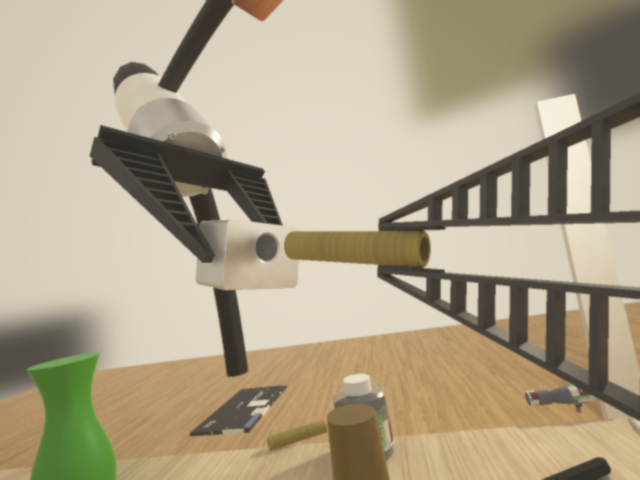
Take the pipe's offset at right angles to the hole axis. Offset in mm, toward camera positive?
-3.9 mm
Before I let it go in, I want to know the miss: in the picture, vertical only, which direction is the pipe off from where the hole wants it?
Up
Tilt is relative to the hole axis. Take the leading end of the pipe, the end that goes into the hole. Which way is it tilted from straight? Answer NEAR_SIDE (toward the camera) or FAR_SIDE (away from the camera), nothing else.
NEAR_SIDE
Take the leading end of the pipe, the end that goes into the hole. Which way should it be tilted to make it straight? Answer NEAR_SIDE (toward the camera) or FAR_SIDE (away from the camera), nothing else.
FAR_SIDE
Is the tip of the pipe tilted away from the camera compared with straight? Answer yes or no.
no
